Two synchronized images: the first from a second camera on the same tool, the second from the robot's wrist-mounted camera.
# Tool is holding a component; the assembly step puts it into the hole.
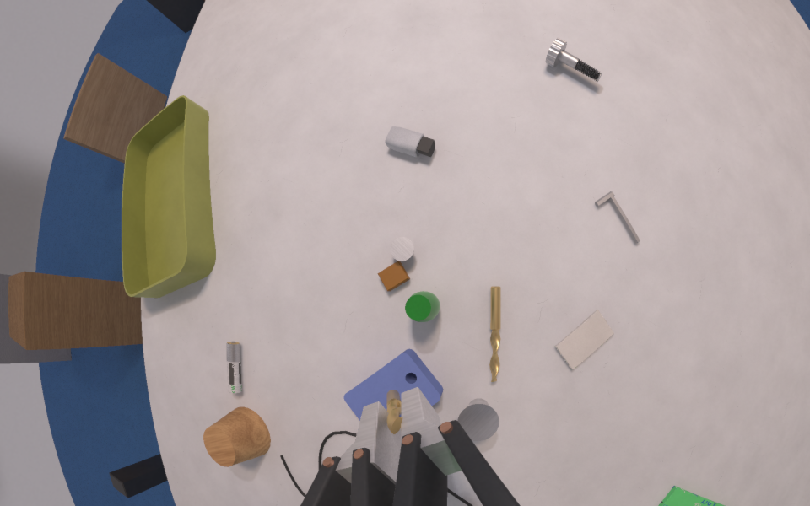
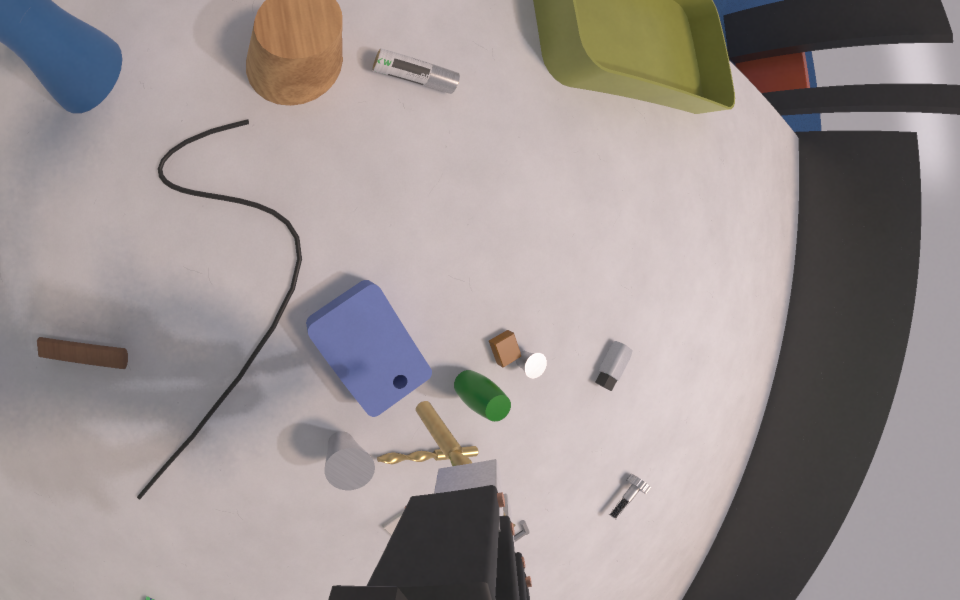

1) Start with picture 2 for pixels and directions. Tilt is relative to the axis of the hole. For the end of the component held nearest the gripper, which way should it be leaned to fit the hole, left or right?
left
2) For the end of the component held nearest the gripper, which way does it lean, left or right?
right
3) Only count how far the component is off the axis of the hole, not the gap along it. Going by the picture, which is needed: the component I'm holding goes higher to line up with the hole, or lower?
lower
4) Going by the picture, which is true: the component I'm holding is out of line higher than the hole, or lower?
higher
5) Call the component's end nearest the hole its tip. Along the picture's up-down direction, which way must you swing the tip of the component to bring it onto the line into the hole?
Downward
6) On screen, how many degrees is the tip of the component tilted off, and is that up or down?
17°, up
